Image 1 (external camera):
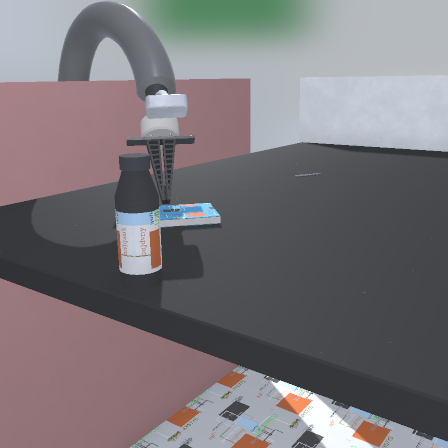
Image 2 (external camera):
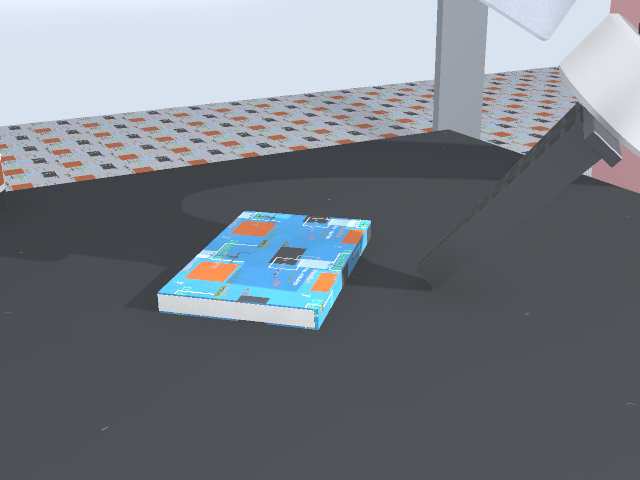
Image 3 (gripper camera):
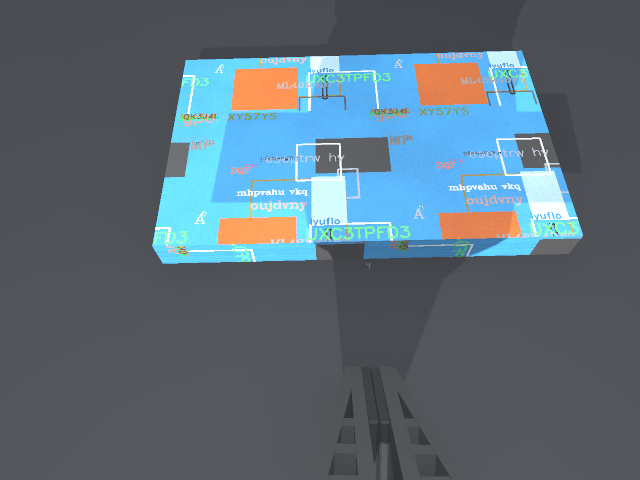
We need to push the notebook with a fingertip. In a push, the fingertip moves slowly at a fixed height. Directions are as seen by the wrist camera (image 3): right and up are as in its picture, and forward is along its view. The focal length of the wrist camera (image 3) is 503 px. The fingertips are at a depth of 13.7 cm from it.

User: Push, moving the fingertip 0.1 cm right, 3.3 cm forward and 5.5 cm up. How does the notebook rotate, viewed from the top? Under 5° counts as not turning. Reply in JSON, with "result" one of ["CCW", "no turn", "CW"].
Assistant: {"result": "no turn"}

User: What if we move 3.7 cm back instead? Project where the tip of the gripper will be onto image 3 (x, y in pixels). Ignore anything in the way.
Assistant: [388, 450]

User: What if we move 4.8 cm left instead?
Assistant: [194, 393]

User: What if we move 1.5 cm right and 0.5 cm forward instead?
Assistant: [420, 388]
